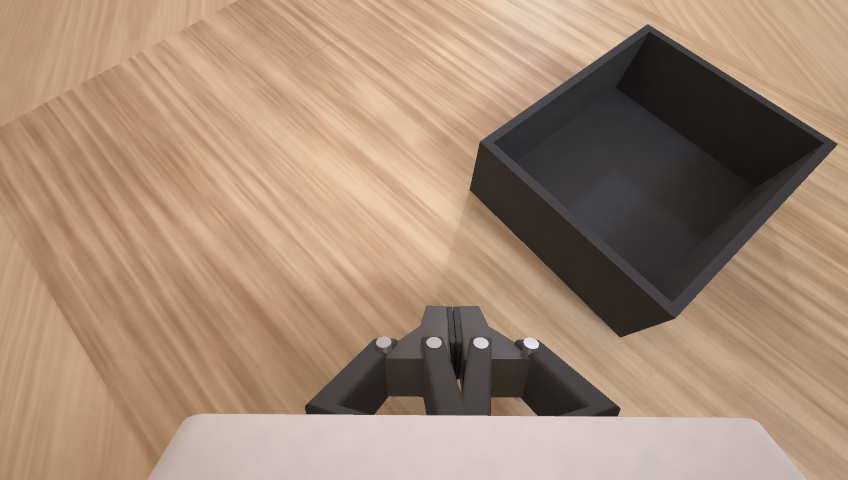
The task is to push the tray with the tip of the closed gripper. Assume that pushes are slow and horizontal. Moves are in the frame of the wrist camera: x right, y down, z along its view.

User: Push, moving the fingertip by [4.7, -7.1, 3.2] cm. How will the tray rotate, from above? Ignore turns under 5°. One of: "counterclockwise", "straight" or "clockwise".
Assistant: clockwise

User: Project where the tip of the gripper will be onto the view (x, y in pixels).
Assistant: [552, 150]

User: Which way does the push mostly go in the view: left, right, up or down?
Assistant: up

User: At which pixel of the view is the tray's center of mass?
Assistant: [628, 176]

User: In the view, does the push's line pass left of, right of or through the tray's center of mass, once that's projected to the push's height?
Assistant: Left of it

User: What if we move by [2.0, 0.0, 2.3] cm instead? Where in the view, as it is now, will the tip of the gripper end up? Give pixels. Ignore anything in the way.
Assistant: [493, 312]

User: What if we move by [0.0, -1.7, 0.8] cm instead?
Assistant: [450, 276]

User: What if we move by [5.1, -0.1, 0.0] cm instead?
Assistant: [593, 320]

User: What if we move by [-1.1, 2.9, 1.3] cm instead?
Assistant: [420, 390]

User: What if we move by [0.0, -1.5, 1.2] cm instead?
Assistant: [449, 278]

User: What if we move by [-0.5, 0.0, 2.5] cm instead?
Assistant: [436, 311]
